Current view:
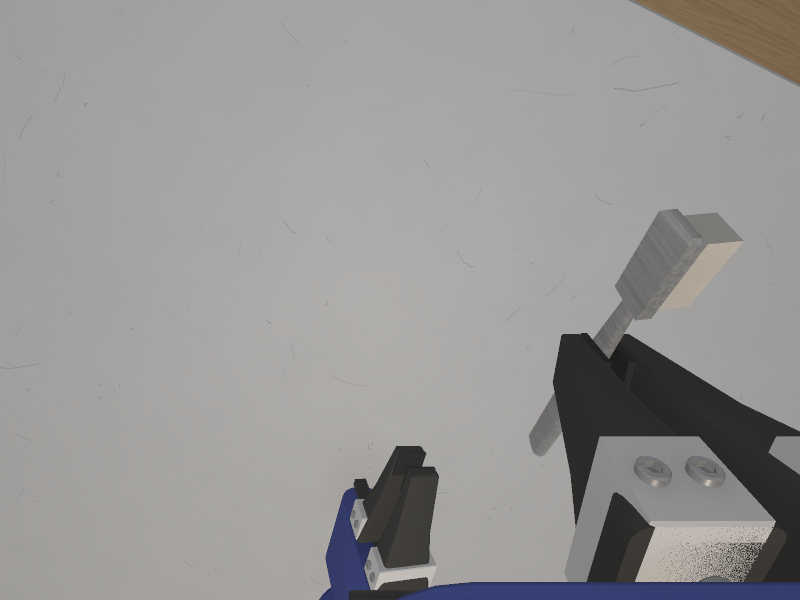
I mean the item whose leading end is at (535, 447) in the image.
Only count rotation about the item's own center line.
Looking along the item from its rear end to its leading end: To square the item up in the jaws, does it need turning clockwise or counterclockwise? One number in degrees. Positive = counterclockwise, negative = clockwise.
-7
